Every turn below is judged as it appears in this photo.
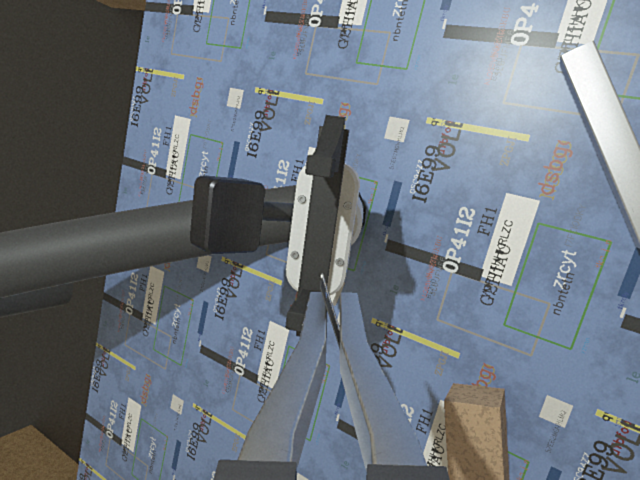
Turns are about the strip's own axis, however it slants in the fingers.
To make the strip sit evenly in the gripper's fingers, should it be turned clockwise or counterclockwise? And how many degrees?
Clockwise, 18°

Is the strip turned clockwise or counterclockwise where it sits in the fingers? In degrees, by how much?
Counterclockwise, 18°
